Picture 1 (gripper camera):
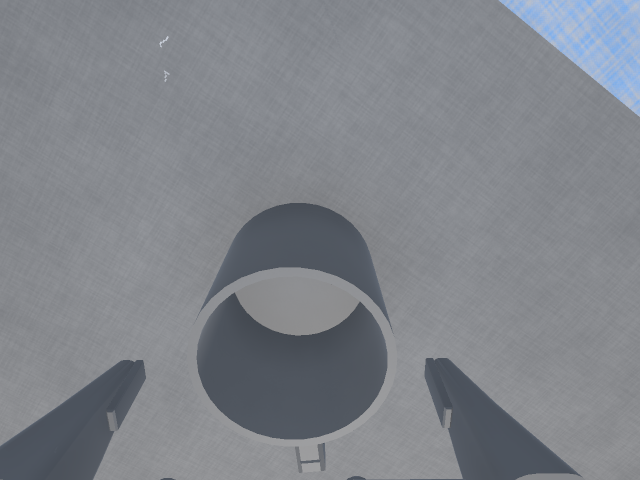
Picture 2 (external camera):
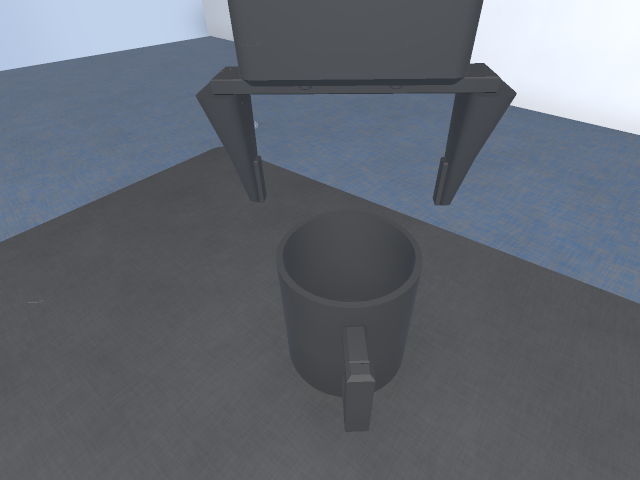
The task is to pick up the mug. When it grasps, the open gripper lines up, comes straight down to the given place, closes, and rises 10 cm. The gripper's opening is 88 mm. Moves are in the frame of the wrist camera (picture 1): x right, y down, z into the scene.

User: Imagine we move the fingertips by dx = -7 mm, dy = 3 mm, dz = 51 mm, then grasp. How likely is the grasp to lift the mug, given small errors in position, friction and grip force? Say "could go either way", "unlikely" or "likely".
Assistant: could go either way

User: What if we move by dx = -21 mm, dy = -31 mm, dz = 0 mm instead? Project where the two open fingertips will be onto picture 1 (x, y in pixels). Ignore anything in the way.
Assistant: (78, 270) and (358, 268)

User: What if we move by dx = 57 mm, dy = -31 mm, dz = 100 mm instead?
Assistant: (324, 259) and (492, 258)

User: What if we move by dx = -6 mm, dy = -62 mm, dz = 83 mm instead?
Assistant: (195, 194) and (376, 194)

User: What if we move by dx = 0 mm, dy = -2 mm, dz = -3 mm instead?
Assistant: (141, 364) and (426, 362)

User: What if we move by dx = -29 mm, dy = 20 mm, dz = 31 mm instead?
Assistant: (97, 399) and (329, 397)
